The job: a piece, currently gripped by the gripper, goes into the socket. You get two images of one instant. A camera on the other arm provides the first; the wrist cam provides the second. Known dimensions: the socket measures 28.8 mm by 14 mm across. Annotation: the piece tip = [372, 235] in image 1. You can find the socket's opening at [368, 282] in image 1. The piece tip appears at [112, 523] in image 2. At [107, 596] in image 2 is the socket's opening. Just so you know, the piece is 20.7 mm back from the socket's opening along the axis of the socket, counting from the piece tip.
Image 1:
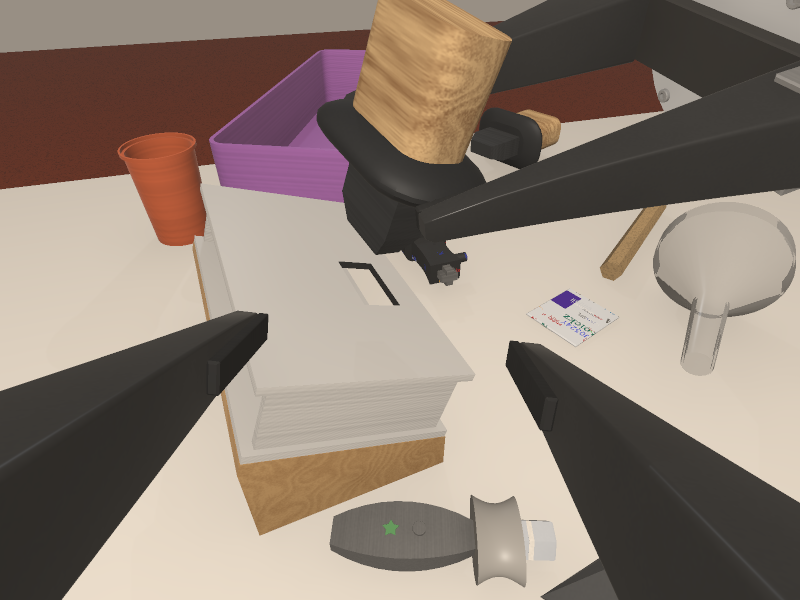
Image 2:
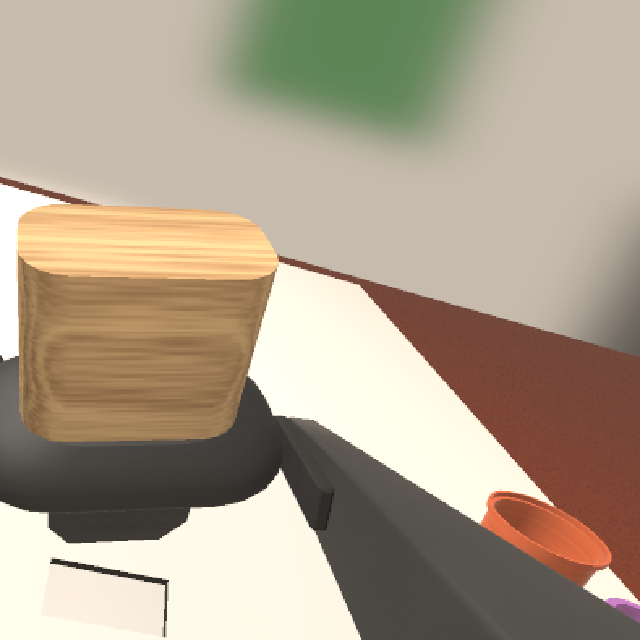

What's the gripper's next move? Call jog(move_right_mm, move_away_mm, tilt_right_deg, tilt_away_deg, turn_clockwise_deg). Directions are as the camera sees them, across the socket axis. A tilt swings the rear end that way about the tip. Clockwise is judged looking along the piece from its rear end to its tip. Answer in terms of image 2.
jog(5.4, -4.9, 9, -2, 11)
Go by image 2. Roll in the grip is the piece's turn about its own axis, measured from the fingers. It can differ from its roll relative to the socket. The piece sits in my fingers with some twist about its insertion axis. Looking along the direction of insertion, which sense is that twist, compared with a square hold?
Counterclockwise
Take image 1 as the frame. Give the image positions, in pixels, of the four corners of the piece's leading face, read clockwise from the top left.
[347, 220], [369, 218], [398, 252], [375, 255]
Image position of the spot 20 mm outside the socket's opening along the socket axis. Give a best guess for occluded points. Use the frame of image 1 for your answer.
[383, 233]
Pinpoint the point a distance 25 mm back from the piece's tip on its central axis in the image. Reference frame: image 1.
[394, 168]
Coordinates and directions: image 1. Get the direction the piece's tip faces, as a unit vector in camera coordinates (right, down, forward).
[-0.30, 0.73, 0.61]
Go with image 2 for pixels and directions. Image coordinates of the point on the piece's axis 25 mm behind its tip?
[122, 443]
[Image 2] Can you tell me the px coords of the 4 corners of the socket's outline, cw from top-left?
[51, 557], [168, 580], [165, 637], [40, 614]
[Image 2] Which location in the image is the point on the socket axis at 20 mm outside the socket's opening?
[126, 553]
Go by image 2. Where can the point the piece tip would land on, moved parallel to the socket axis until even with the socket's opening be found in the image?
[94, 569]
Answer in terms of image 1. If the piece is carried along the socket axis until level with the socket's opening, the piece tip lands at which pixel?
[356, 287]
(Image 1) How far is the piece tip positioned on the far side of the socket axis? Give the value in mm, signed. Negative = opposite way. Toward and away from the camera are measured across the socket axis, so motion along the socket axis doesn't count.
-6
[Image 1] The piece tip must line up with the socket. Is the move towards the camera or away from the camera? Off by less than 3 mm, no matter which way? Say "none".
Away
